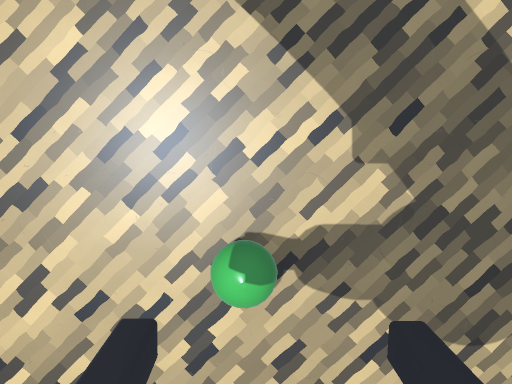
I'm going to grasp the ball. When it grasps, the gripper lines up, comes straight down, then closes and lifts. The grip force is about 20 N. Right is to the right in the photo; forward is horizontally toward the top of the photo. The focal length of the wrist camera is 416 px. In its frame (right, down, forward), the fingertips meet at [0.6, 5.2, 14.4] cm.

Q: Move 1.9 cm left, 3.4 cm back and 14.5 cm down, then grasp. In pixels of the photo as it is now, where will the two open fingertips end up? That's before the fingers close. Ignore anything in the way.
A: [175, 287] and [289, 288]

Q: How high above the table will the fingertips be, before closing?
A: 2.8 cm

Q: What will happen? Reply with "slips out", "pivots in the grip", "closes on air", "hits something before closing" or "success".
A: success

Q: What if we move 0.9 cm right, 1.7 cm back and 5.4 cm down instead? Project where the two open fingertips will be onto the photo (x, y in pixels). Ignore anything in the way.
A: [202, 318] and [368, 319]

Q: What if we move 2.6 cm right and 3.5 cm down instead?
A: [235, 299] and [419, 301]

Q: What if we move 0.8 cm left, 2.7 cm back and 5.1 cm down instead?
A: [166, 341] and [334, 343]

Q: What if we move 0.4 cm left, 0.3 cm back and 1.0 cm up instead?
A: [139, 361] and [386, 363]

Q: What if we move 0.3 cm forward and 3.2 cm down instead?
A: [174, 296] and [362, 298]

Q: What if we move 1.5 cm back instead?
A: [158, 380] and [386, 381]

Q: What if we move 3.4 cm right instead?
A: [257, 338] and [485, 340]

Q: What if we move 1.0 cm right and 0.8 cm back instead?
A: [187, 360] and [415, 362]
